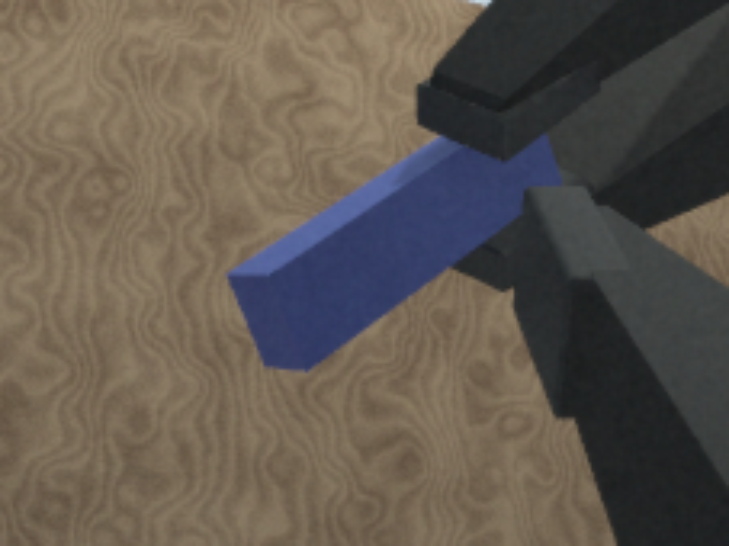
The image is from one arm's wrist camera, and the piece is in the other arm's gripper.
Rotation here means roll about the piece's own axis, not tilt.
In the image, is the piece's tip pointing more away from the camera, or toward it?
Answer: toward
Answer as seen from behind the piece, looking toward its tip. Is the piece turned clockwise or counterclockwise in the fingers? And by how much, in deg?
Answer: 26 degrees clockwise
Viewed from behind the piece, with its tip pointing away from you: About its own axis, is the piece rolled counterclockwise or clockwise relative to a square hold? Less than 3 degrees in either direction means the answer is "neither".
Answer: clockwise
